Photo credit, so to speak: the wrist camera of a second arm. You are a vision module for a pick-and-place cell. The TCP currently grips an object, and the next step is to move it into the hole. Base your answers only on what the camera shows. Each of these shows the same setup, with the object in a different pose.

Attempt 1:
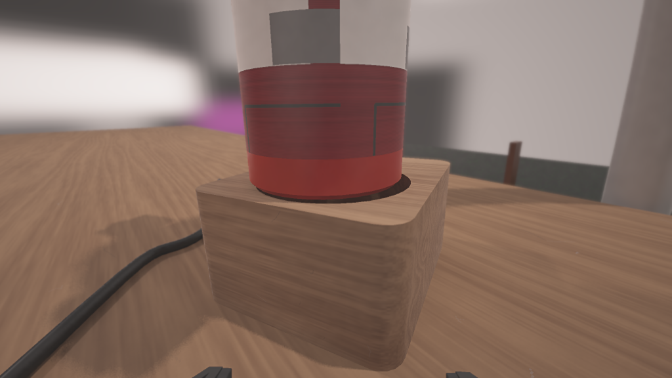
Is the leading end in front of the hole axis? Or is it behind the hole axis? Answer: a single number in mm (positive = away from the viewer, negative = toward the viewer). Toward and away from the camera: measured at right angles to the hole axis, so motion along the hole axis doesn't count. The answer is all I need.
0
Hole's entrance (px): (333, 178)
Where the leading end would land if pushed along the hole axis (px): (326, 179)
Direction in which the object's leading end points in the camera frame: [0.01, 0.96, 0.29]

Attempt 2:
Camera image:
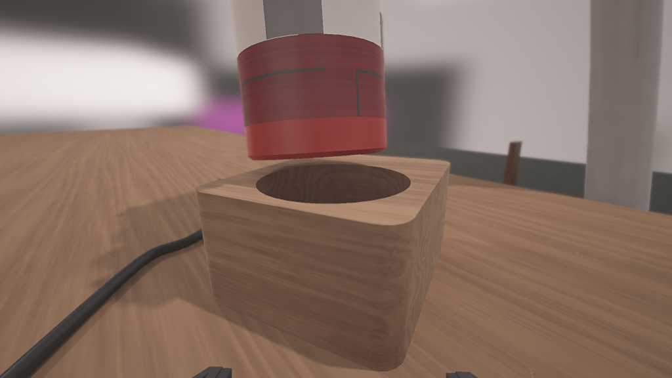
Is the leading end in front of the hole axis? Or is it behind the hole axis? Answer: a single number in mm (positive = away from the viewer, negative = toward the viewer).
12
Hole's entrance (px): (333, 178)
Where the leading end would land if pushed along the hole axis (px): (318, 173)
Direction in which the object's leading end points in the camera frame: [0.06, 0.99, 0.15]

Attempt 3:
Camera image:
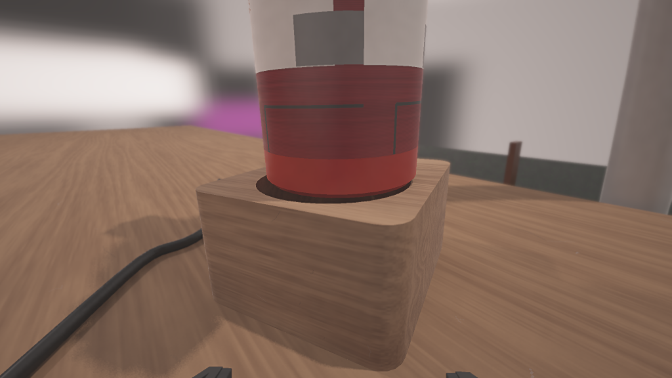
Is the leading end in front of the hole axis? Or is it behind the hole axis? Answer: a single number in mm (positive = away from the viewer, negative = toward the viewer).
2
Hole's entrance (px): (333, 178)
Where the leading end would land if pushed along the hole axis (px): (340, 177)
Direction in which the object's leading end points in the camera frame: [0.02, 0.95, 0.32]

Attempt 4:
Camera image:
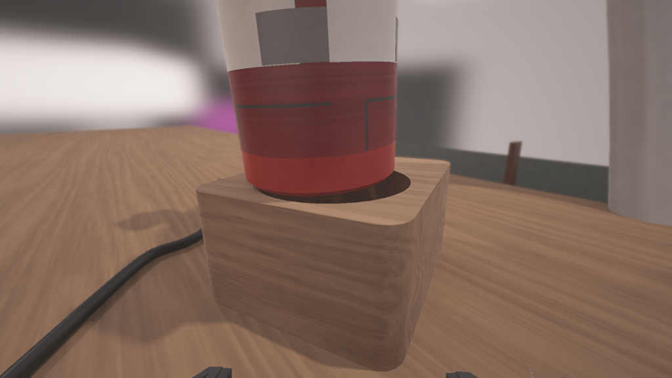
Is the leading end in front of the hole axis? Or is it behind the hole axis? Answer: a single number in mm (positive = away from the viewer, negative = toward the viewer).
2
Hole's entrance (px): (333, 178)
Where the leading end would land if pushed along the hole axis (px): (321, 177)
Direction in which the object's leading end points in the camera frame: [0.05, 0.94, 0.35]
